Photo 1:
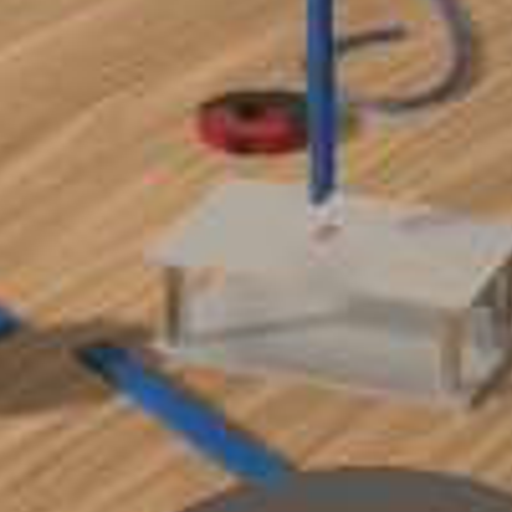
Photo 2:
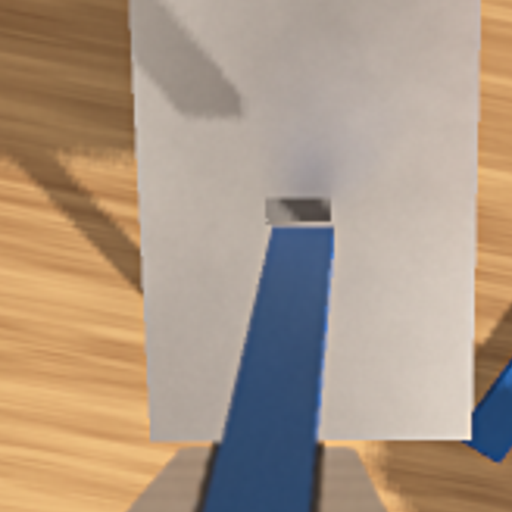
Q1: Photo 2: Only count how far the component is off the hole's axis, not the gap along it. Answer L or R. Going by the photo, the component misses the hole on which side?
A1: R
